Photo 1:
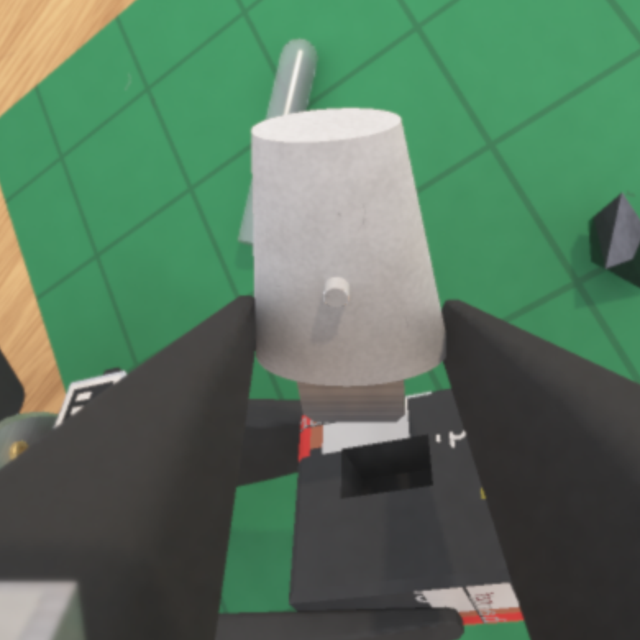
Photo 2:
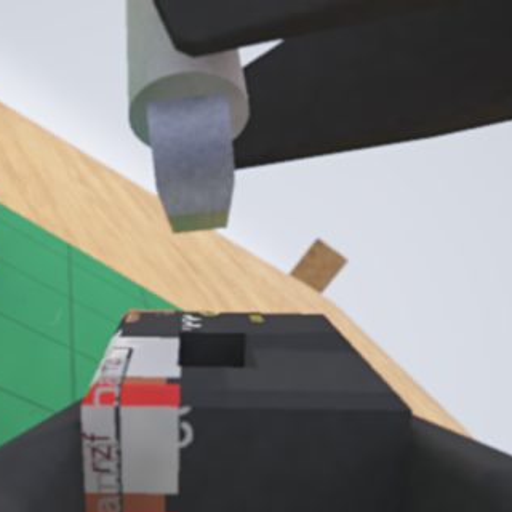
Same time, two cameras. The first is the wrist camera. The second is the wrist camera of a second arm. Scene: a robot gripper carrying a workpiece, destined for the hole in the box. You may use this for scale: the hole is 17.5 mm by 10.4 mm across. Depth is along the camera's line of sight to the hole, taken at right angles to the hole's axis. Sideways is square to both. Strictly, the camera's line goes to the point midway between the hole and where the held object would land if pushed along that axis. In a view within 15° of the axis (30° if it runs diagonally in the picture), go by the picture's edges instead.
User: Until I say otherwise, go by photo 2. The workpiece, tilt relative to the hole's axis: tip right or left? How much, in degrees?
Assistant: 7° right

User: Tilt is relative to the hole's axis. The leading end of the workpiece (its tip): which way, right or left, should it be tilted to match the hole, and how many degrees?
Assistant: Left, 7°

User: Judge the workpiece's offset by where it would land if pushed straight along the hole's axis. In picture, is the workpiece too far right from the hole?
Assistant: No

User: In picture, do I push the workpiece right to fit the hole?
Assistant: Yes

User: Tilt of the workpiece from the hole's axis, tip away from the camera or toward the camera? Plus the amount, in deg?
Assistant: 14° toward

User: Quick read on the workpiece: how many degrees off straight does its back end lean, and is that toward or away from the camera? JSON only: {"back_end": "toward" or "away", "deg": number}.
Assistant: {"back_end": "away", "deg": 14}

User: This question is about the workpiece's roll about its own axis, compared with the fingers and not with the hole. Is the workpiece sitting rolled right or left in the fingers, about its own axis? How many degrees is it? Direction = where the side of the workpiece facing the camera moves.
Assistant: 6° left

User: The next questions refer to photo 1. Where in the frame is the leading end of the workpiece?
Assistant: [356, 404]

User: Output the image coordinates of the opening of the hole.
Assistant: [385, 466]

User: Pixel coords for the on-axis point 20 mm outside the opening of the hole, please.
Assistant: [349, 408]

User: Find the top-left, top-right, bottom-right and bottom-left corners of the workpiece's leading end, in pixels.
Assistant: [319, 387], [396, 387], [396, 422], [315, 422]

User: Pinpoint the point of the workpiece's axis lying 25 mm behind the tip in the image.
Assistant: [343, 290]

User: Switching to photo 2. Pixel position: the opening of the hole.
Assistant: [214, 348]

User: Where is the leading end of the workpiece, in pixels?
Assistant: [199, 222]

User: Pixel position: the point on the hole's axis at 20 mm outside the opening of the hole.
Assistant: [219, 201]

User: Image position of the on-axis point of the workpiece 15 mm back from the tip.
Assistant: [187, 106]

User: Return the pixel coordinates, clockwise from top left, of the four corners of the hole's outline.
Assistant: [179, 331], [246, 333], [257, 368], [176, 366]

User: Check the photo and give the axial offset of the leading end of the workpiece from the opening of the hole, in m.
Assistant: 0.017

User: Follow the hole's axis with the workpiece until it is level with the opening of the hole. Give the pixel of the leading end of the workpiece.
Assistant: [196, 347]

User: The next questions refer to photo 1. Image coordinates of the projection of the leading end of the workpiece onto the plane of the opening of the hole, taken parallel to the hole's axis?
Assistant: [385, 453]

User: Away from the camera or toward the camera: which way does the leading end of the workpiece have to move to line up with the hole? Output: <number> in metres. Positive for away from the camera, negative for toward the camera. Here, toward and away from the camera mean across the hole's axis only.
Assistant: -0.002

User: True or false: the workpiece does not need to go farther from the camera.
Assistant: True

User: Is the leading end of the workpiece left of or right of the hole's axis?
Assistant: right

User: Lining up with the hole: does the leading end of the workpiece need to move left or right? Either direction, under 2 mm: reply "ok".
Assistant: ok
